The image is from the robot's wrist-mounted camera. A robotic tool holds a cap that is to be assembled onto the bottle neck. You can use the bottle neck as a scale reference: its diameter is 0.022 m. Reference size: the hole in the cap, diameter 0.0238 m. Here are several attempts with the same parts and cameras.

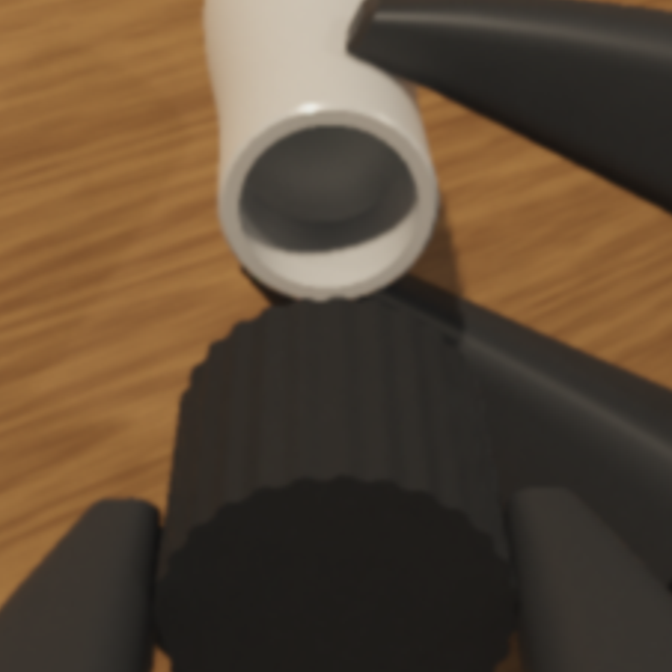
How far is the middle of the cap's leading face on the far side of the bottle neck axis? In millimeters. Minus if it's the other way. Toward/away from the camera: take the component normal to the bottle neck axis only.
9.2

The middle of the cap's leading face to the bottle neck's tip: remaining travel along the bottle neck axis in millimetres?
24.6 mm

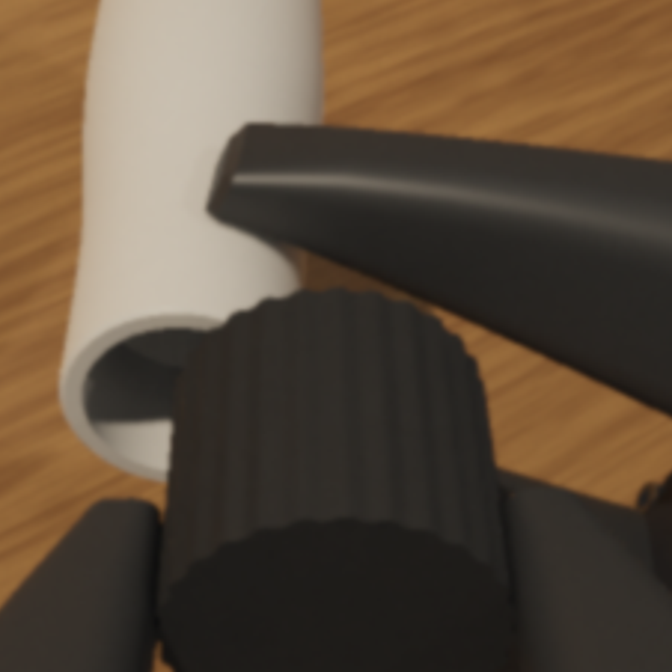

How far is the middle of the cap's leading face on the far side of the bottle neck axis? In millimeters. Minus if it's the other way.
-1.8

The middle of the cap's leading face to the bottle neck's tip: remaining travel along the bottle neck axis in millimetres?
2.0 mm

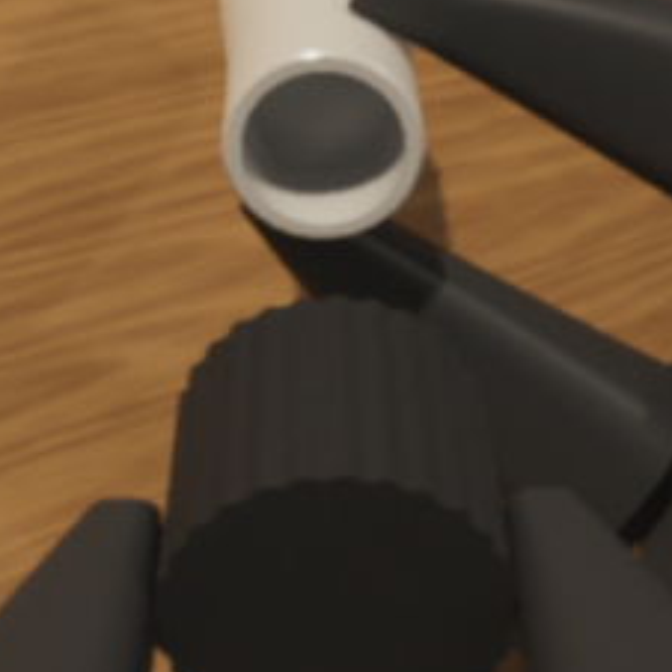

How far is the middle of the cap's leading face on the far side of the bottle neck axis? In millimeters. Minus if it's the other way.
8.7

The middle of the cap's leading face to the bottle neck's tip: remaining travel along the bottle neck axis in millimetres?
39.6 mm

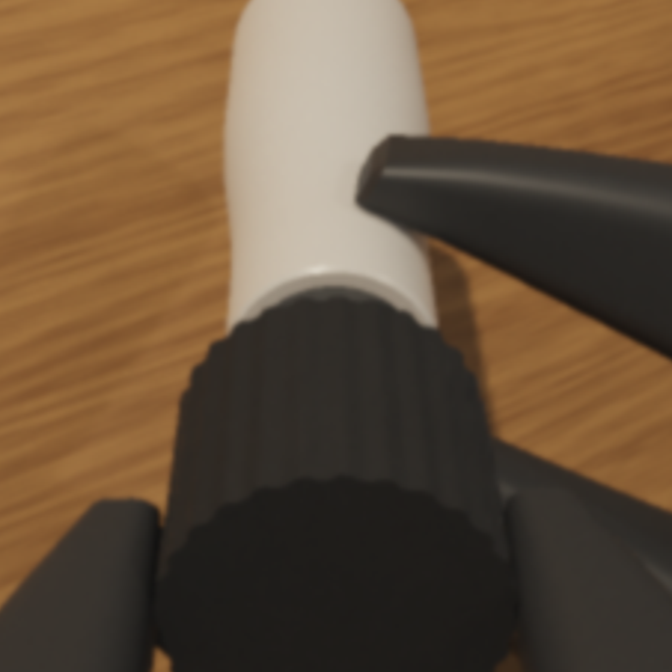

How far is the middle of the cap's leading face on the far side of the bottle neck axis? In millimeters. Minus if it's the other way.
-5.2

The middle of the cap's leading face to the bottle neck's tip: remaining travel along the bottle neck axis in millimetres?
18.7 mm

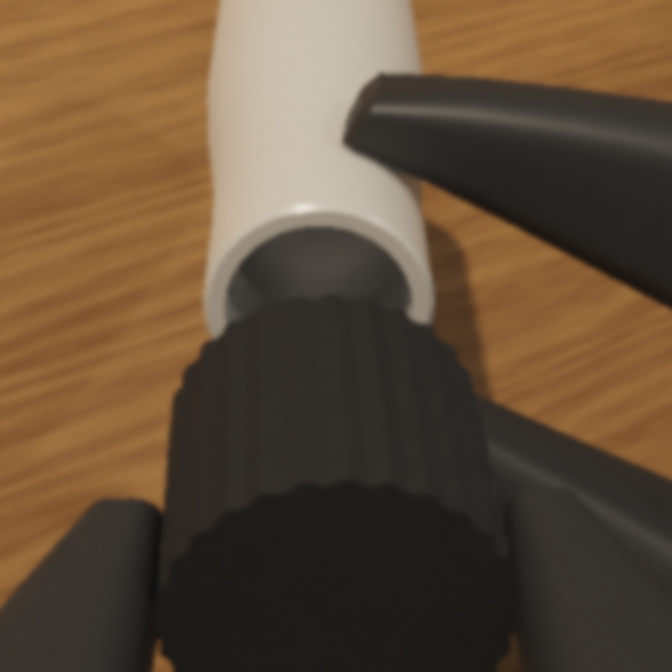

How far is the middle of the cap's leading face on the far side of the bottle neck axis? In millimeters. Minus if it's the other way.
3.8

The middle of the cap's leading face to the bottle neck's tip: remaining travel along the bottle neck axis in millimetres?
13.8 mm

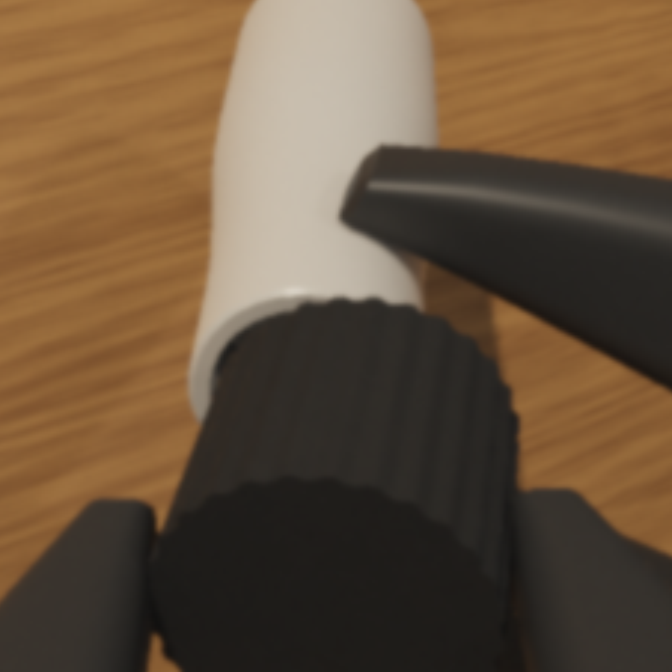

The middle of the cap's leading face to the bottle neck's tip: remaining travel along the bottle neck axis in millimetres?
5.1 mm

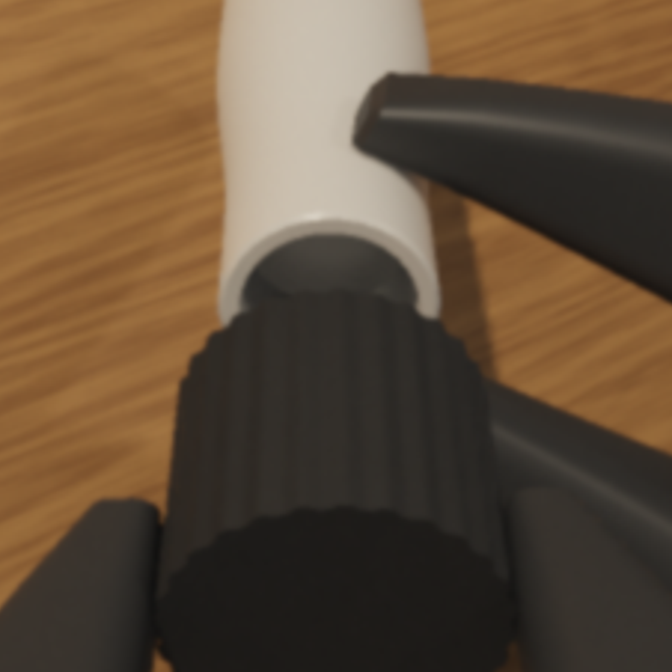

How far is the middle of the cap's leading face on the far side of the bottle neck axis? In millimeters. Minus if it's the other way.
-2.0

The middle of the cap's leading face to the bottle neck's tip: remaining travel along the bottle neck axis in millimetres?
18.6 mm

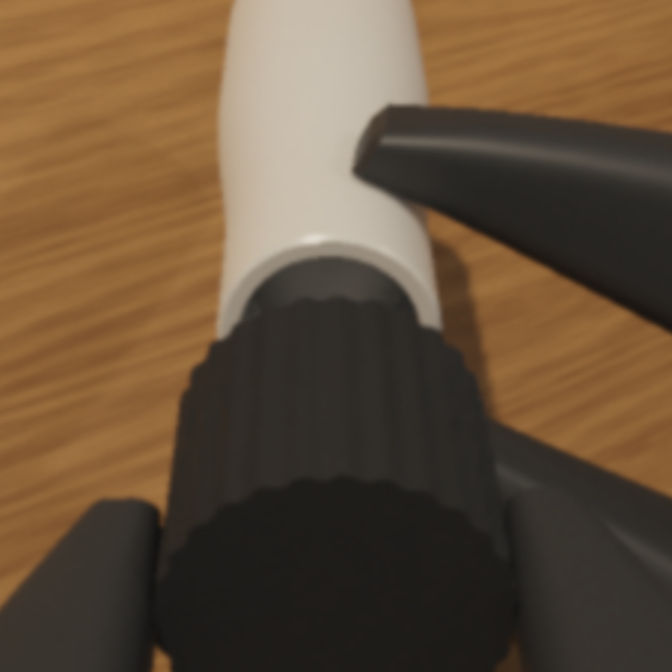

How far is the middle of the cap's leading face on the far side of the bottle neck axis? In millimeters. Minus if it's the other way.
0.0

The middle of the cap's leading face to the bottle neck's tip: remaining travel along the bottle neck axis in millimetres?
15.6 mm
